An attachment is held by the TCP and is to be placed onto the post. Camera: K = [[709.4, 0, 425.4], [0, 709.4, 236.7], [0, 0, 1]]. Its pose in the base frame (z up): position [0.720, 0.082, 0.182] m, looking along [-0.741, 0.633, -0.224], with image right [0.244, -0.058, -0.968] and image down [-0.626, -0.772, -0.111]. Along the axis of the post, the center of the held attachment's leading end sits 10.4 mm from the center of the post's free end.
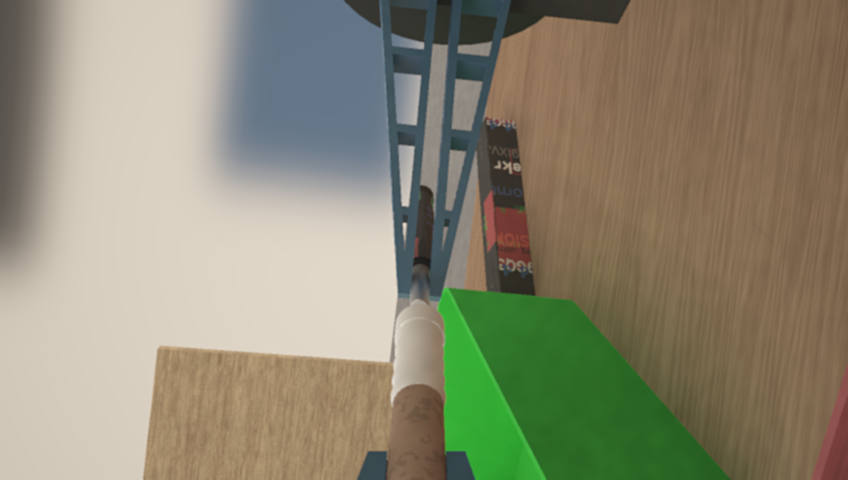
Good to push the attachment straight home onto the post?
Yes. It's lined up and straight, so guide it straight on.
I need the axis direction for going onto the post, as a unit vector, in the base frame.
[-0.49, 0.85, -0.17]
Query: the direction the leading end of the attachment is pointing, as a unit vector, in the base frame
[-0.49, 0.85, -0.18]
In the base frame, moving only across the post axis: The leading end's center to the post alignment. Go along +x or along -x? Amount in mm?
0.1 mm -x
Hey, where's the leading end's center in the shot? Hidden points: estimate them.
(420, 325)
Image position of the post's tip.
(419, 308)
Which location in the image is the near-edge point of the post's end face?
(419, 299)
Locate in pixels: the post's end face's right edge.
(429, 308)
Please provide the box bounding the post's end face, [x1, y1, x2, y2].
[409, 299, 429, 317]
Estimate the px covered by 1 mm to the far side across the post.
3.3
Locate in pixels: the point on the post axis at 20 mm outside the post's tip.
(419, 343)
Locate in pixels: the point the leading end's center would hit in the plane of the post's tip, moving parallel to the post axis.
(420, 308)
